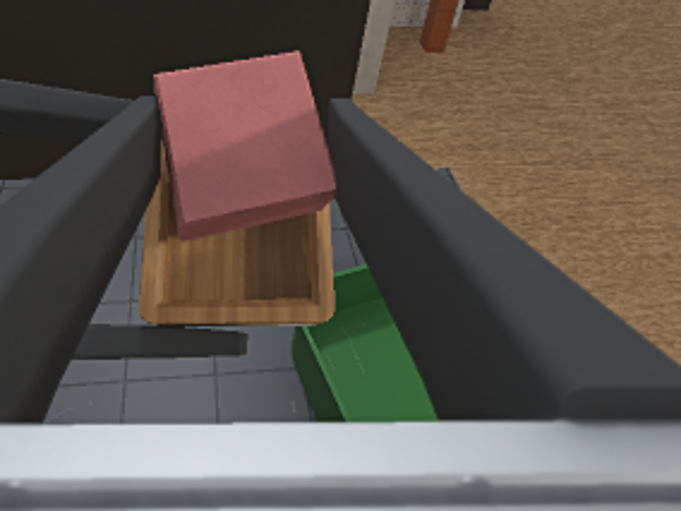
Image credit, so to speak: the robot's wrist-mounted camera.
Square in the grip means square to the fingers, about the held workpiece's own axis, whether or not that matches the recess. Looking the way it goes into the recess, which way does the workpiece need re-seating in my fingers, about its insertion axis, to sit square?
Clockwise

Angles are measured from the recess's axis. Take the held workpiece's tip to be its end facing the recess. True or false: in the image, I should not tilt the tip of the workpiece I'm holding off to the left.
True

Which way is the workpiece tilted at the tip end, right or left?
Left

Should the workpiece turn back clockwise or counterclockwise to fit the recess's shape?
clockwise

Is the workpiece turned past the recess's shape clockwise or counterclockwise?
counterclockwise

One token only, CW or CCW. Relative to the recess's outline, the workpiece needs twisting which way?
CW

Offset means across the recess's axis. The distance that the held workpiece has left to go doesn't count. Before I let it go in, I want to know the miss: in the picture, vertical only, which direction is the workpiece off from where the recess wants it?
Up

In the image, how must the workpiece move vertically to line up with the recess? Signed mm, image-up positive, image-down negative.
-17.7 mm

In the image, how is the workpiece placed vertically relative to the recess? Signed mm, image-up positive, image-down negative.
+17.7 mm
